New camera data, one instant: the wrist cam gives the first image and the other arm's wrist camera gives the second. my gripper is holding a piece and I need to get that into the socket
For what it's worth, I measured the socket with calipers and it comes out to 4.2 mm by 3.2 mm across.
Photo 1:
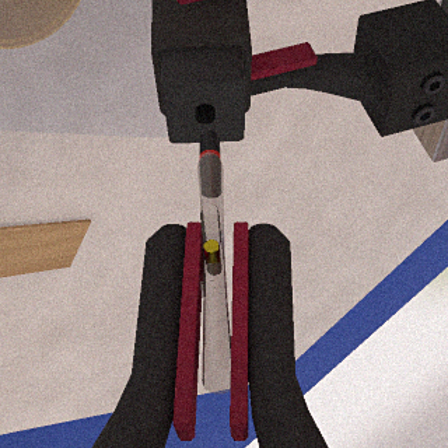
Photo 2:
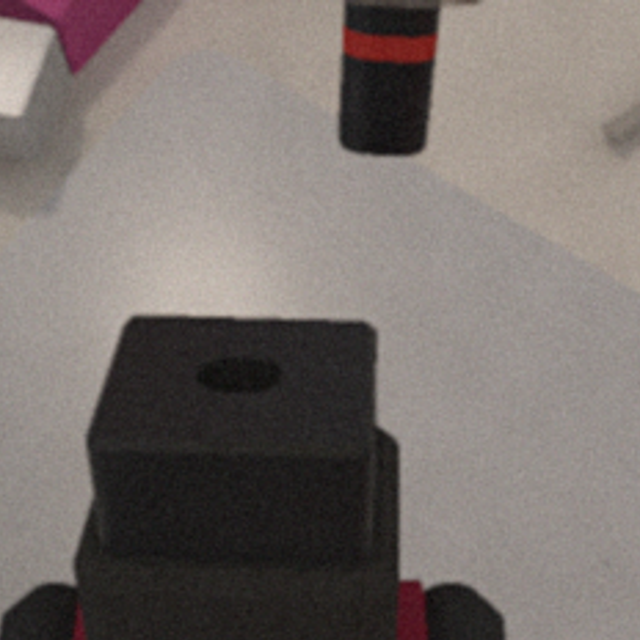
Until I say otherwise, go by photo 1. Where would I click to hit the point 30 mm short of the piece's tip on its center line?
(217, 344)
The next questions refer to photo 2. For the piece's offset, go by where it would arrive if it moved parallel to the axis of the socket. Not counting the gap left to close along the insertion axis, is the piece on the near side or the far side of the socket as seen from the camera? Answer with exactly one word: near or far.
near
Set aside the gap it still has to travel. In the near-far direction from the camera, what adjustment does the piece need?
Move it farther from the camera.
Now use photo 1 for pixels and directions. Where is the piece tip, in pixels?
(209, 139)
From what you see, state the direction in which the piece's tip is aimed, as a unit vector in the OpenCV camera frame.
[-0.07, -0.83, 0.55]
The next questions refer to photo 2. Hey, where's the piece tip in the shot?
(382, 144)
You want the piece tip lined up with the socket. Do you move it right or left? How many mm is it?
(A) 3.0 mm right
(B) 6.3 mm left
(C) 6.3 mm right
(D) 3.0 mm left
B
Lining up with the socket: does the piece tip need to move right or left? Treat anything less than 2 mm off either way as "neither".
Left
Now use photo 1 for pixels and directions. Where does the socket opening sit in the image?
(205, 114)
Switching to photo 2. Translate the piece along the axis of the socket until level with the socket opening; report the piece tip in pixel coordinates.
(372, 384)
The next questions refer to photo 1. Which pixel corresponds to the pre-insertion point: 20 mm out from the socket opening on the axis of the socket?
(210, 221)
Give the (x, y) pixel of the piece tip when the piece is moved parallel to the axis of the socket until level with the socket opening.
(206, 81)
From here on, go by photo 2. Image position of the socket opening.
(240, 374)
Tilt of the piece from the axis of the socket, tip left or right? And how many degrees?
Left, 2 degrees
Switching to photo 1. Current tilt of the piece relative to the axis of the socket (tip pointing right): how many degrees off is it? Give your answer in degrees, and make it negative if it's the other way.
1
